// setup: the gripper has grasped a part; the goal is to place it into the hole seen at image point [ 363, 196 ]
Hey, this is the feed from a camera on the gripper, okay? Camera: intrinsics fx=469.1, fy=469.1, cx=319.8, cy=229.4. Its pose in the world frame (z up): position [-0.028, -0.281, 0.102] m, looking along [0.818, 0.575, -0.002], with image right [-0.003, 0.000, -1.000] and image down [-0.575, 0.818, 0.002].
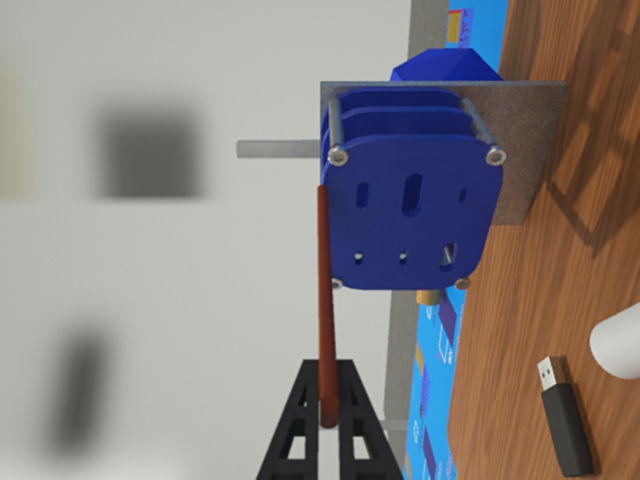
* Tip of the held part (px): (322, 198)
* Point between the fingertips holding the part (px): (327, 365)
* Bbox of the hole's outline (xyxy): [357, 183, 369, 208]
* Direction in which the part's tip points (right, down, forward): [-0.01, -0.54, 0.84]
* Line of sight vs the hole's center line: 35°
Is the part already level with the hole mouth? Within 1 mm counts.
Yes
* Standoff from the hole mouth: 0.7 mm
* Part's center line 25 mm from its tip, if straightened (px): (322, 242)
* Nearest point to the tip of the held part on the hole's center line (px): (363, 197)
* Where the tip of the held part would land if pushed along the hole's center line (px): (322, 196)
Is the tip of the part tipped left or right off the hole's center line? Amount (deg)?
1° left
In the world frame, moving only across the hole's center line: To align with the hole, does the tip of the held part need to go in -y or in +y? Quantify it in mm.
0.3 mm -y
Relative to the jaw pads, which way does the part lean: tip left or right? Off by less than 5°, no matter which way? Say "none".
none
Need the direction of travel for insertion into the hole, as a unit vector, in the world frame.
[1.00, -0.06, 0.00]
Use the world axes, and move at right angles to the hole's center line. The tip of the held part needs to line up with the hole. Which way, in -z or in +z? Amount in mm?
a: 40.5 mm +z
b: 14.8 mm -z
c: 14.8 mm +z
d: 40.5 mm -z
b
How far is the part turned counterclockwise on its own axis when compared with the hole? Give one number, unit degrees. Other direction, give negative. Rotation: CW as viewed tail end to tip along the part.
0
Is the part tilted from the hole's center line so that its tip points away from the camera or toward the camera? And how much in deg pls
5° away
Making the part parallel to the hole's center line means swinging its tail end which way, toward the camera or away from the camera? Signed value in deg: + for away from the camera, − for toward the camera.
5
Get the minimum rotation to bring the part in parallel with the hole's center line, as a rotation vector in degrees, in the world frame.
[0, 1, -5]
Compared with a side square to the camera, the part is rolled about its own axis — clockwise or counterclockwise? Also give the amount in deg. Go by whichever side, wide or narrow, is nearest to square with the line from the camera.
2° clockwise
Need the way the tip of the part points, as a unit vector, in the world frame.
[1.00, 0.04, 0.01]
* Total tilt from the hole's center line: 5°
